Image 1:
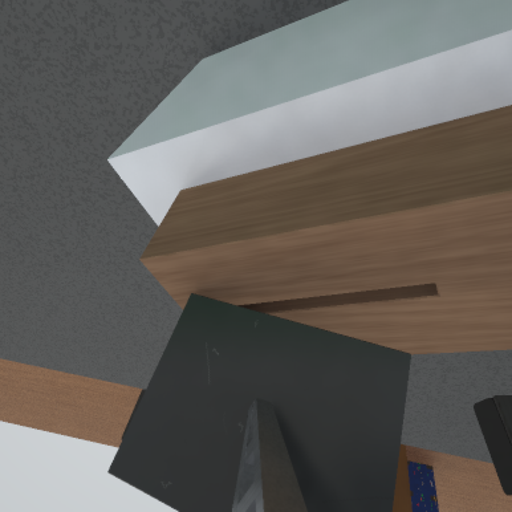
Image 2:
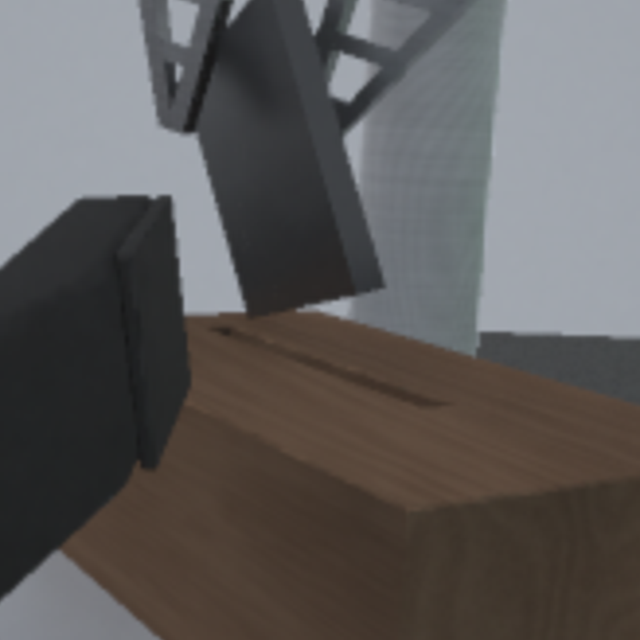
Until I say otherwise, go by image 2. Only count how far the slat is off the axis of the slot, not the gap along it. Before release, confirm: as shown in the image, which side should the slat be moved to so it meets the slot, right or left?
Right

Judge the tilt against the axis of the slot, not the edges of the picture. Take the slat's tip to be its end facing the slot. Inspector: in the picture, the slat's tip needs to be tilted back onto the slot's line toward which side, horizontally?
Left

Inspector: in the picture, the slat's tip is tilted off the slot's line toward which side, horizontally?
Right

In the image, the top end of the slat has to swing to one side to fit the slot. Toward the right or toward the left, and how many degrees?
Toward the right, 19°

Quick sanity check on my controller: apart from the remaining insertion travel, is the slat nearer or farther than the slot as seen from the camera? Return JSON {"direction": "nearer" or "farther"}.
{"direction": "farther"}

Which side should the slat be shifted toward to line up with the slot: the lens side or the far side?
the lens side

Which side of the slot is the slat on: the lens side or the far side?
the far side

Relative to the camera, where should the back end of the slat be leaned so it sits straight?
Toward the camera

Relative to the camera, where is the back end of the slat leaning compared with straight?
Away from the camera

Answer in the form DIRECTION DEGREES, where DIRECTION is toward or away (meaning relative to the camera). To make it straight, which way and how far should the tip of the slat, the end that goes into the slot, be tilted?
away 7
